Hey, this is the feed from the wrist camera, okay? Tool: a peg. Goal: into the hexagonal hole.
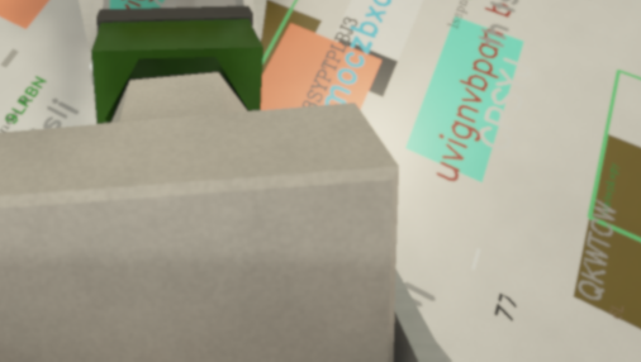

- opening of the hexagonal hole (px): [178, 117]
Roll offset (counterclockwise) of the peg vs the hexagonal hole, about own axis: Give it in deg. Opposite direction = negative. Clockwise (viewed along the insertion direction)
5
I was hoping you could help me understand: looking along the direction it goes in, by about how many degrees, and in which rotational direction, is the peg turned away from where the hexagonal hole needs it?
5° counterclockwise
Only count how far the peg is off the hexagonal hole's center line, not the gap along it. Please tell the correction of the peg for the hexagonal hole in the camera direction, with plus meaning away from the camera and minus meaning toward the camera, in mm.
+3.8 mm
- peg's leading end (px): [181, 144]
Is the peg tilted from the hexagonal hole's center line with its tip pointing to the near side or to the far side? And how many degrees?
far side, 1 degree
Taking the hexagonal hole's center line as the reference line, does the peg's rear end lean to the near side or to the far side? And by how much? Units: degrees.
near side, 1 degree
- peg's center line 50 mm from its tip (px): [177, 305]
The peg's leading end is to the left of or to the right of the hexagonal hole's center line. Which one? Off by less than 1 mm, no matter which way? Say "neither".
neither
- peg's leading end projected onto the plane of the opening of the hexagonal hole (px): [179, 104]
